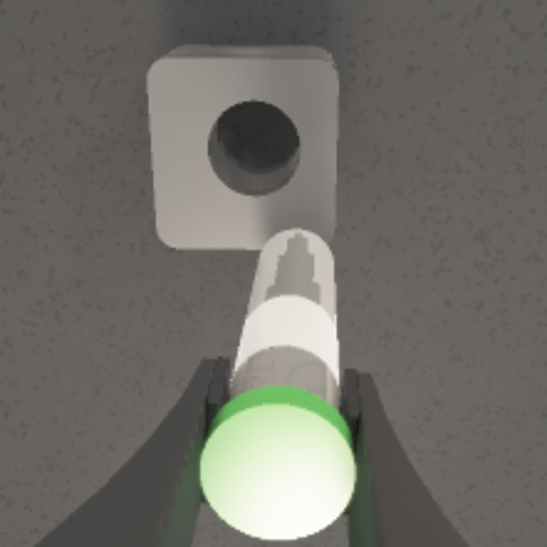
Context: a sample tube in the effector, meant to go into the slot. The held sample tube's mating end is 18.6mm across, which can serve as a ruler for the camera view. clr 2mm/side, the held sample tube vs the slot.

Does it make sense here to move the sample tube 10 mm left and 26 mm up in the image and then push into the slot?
Yes. It's already straight, so go ahead.
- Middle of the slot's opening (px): [254, 149]
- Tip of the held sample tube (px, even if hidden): [296, 265]
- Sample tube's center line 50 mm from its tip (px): [289, 338]
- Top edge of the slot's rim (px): [253, 100]
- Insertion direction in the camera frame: [0.01, -0.47, 0.88]
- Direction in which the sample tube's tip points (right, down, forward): [0.02, -0.45, 0.89]
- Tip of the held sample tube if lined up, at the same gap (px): [252, 157]
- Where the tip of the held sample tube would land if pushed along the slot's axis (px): [296, 254]
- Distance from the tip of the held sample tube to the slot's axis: 28 mm
